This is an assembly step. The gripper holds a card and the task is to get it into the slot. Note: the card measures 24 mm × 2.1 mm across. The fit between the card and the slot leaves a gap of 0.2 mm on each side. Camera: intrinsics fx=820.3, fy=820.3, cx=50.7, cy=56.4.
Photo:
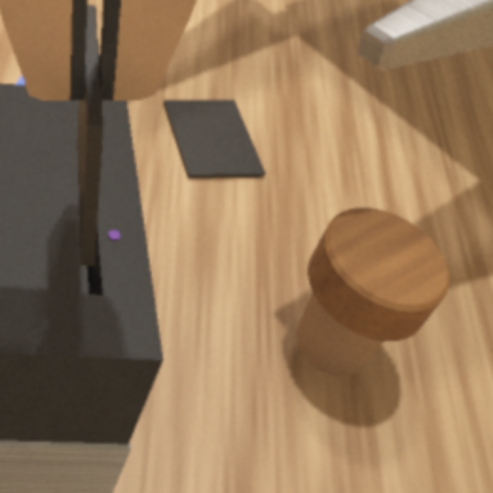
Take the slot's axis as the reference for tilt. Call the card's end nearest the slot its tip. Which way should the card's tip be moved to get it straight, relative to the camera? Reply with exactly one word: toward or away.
toward

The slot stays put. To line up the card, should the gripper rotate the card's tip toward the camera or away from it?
Rotate the tip 5° toward the camera.

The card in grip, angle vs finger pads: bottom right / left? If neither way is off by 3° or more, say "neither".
neither

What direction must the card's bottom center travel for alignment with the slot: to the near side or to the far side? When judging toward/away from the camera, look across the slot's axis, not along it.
Far side

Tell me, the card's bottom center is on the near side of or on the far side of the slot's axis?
Near side

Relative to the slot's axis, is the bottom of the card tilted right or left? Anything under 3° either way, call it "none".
Right

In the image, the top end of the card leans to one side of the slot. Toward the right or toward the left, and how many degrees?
Toward the left, 6°

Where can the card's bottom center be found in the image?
(85, 201)

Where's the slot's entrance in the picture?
(91, 234)

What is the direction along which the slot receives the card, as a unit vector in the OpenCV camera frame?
[-0.12, 0.75, 0.65]

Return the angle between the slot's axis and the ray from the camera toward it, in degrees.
38

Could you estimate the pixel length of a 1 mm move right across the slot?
5.7

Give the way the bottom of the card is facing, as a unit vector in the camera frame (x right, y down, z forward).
[0.00, 0.72, 0.69]

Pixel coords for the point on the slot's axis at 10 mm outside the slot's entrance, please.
(100, 198)

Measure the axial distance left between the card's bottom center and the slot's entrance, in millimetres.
12.4

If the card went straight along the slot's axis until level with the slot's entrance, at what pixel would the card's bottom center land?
(74, 247)
